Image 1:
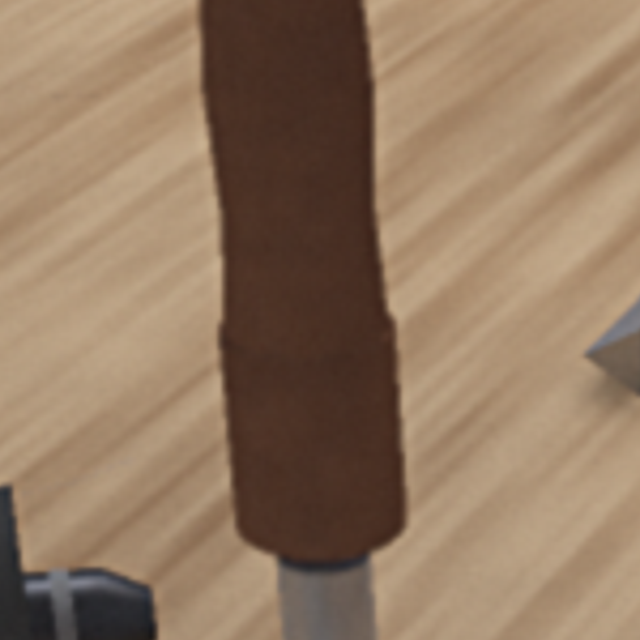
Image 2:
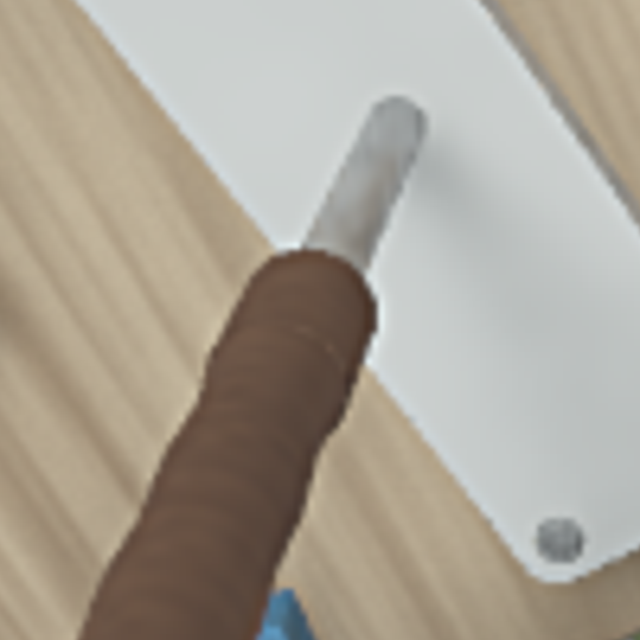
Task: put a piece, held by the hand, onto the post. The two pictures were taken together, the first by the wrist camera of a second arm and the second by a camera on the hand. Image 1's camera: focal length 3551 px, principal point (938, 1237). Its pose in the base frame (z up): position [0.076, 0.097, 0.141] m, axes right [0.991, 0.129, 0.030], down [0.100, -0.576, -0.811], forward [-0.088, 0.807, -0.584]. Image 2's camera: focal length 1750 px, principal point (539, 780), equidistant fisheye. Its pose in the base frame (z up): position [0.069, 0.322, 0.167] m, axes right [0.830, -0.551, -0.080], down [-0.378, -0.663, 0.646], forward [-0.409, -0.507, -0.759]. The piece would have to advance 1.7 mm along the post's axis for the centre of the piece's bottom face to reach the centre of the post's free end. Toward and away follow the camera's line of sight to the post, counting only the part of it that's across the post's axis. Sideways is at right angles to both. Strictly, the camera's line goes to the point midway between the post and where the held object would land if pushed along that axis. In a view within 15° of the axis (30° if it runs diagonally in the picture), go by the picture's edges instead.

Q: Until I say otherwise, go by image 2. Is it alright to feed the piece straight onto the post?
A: Yes. It's lined up and straight, so push it straight on.
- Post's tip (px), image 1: (323, 554)
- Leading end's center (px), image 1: (322, 527)
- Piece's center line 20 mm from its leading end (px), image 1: (297, 202)
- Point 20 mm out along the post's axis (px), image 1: (298, 232)
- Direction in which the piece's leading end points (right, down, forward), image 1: [-0.03, 0.81, 0.58]
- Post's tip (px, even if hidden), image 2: (315, 300)
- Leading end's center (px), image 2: (310, 309)
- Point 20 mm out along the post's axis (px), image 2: (258, 427)
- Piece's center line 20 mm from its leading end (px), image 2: (253, 438)
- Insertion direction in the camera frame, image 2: [0.08, -0.65, 0.76]
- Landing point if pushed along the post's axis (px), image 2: (315, 299)
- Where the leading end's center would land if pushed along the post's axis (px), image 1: (324, 553)
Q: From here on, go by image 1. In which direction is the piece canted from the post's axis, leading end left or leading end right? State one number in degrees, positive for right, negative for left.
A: 0.0
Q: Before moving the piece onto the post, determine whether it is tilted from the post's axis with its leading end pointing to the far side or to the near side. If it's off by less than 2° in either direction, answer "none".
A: none
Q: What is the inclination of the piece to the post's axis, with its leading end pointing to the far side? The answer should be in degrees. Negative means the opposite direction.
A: 0.0
